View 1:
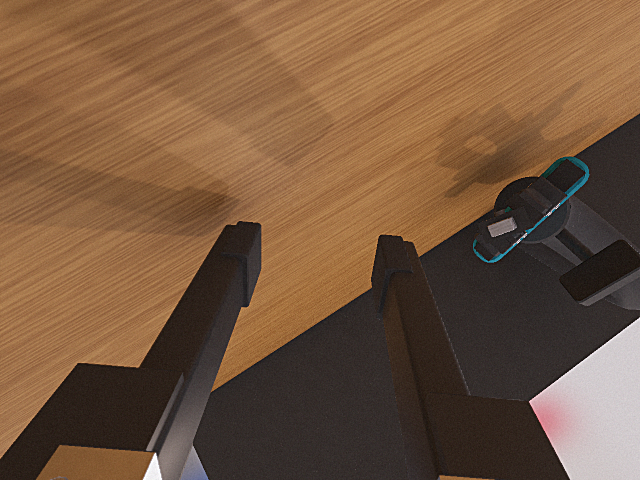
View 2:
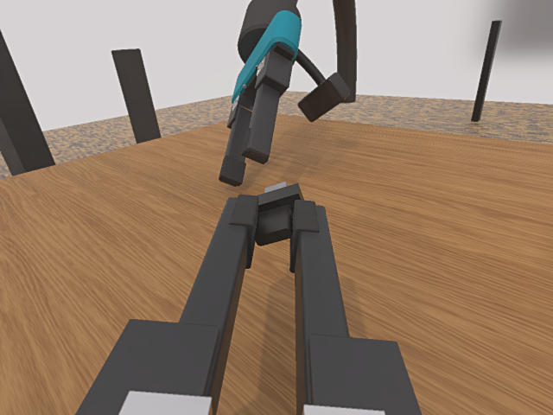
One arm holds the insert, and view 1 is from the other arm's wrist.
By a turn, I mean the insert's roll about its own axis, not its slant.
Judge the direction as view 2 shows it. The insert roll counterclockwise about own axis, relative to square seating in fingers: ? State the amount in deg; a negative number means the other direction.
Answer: 24.4

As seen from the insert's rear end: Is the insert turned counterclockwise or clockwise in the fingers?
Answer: counterclockwise

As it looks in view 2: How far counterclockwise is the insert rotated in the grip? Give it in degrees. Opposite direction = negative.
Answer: 24.4

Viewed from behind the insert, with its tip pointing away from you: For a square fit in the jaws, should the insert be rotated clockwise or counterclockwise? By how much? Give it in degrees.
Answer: clockwise, 24.4°
